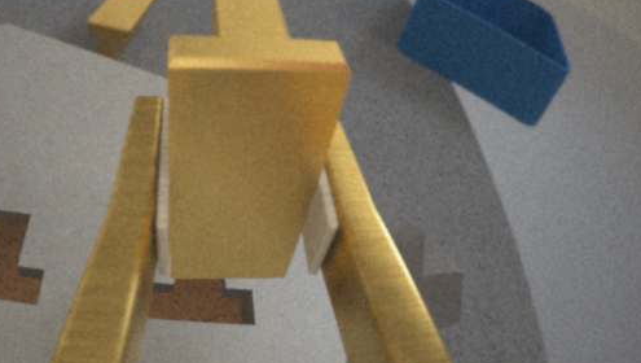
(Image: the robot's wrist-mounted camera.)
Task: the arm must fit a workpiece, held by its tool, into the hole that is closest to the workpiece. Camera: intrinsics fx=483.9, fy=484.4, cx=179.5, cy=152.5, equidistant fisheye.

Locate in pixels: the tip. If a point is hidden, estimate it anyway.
(225, 234)

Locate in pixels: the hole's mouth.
(199, 275)

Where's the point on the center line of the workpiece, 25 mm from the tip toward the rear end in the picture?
(237, 150)

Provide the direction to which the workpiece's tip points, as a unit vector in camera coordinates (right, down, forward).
[-0.01, 0.70, 0.72]

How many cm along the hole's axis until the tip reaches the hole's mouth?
1.92 cm

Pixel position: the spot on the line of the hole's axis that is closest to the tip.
(216, 226)

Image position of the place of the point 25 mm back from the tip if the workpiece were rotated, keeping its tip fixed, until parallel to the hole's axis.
(256, 146)

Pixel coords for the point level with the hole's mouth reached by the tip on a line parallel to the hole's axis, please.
(207, 281)

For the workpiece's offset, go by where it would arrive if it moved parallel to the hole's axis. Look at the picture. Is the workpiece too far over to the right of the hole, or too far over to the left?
right

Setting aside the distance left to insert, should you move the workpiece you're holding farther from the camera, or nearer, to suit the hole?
Farther

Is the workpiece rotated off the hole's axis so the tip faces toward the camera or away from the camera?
Away

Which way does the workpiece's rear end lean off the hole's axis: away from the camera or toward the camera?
Toward

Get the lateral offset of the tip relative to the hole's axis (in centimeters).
0.25
